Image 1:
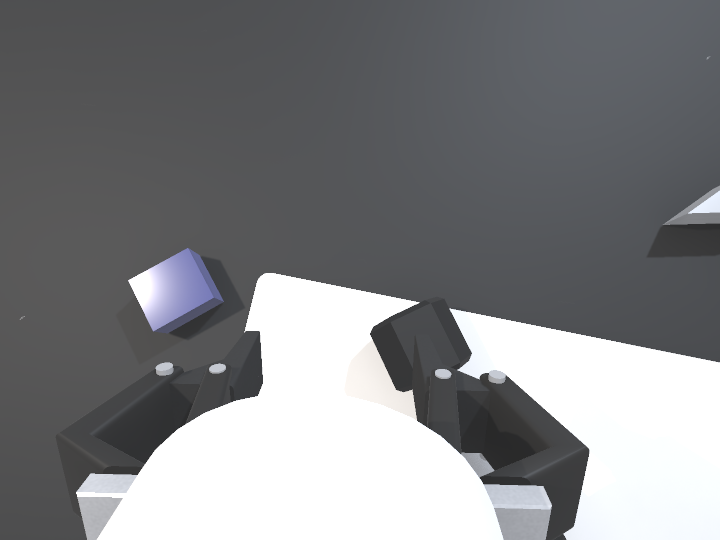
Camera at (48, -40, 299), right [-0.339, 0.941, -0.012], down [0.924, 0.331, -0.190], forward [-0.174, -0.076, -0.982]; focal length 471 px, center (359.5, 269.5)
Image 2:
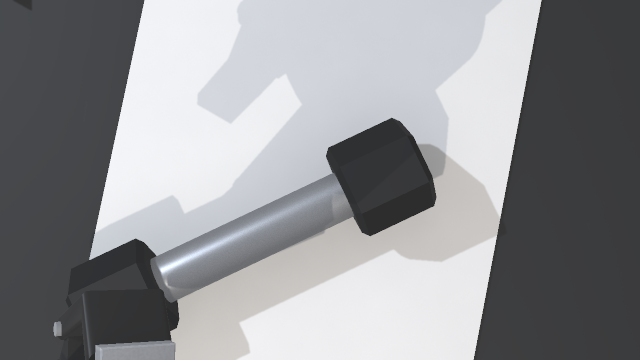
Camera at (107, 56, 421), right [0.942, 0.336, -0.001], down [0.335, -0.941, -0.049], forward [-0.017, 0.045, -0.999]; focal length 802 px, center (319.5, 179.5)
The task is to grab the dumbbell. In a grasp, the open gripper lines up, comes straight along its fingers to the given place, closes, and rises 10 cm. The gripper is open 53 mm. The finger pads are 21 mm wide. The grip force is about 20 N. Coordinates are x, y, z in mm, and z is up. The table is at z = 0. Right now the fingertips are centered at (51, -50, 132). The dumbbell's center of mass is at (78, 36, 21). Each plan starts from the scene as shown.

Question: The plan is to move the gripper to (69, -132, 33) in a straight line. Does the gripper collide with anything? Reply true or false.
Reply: false

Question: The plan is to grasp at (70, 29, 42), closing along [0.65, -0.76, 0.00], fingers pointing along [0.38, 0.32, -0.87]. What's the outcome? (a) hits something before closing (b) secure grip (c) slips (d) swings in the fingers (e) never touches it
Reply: e

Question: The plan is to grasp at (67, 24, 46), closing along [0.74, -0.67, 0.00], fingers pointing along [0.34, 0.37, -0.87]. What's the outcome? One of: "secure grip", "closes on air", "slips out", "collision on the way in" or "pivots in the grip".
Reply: closes on air

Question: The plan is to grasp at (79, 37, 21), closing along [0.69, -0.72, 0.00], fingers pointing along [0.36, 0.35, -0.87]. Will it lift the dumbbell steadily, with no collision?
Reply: Yes.

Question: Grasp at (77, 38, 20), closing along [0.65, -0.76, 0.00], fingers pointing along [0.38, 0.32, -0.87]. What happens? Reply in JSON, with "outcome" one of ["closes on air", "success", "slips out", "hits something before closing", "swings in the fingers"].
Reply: {"outcome": "success"}

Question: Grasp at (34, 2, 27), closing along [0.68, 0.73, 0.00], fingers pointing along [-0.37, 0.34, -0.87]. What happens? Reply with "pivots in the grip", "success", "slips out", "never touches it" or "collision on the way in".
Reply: collision on the way in
